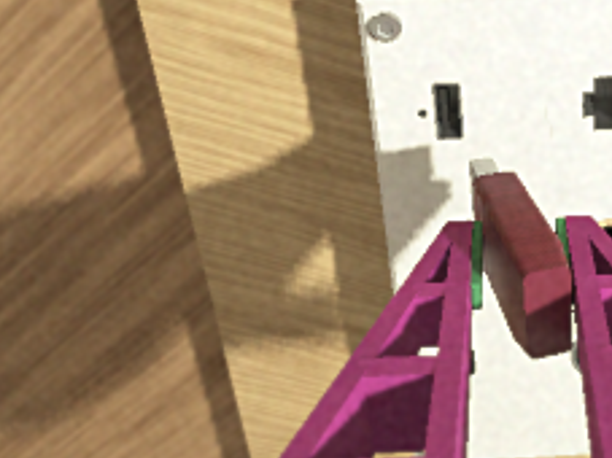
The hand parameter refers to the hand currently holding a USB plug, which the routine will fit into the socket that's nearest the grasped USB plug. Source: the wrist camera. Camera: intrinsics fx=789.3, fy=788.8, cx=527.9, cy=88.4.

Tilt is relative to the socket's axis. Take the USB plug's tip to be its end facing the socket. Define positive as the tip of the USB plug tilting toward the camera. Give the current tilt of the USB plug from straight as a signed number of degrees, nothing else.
-8
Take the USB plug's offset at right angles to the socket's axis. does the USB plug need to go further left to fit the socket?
yes
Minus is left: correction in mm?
-7.3 mm
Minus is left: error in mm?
7.3 mm
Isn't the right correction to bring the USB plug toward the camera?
Yes
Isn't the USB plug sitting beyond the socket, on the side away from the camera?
Yes
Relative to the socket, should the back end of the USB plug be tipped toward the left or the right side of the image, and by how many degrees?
Toward the left side, 12 degrees
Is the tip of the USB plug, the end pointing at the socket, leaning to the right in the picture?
No
